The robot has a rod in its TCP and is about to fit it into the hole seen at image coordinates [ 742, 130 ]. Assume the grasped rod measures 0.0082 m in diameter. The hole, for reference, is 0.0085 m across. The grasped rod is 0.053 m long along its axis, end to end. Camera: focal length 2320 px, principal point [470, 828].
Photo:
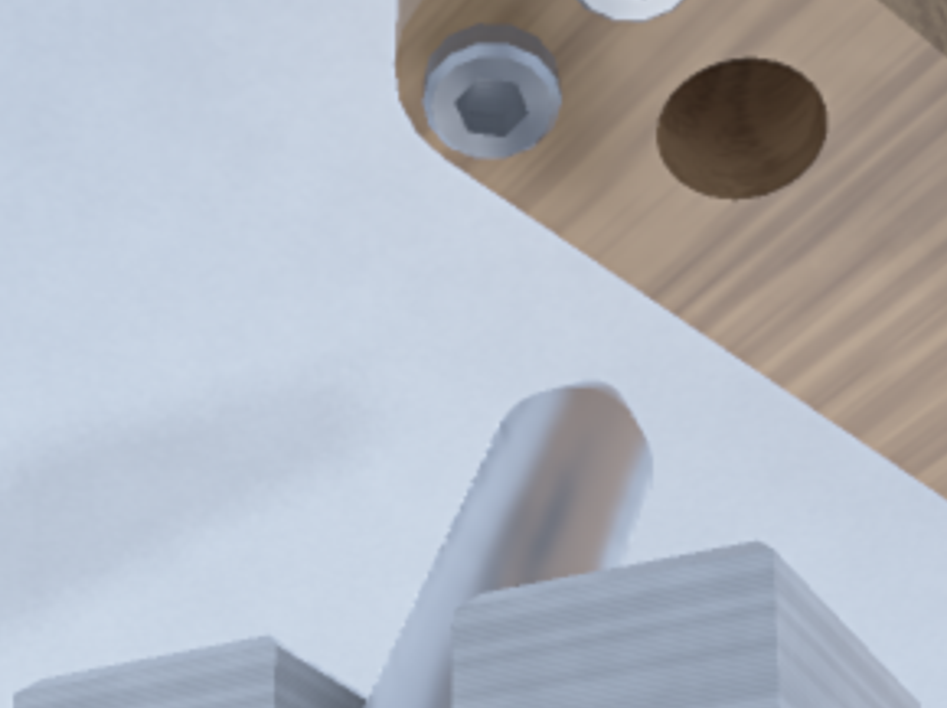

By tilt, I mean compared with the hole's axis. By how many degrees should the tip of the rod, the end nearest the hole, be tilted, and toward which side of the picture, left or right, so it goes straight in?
13° to the left

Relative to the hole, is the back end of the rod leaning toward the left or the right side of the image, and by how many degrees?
Toward the left side, 13 degrees

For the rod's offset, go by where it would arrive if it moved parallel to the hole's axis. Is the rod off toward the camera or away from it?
away

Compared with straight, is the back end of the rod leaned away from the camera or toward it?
Toward the camera

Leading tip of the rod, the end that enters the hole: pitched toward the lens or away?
Away

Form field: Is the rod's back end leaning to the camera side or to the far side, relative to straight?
The back end leans 14° to the camera side.

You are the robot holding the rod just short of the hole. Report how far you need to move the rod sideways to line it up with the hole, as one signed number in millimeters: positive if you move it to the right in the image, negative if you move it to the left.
+8 mm

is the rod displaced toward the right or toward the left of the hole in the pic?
toward the left

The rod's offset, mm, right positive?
-8 mm
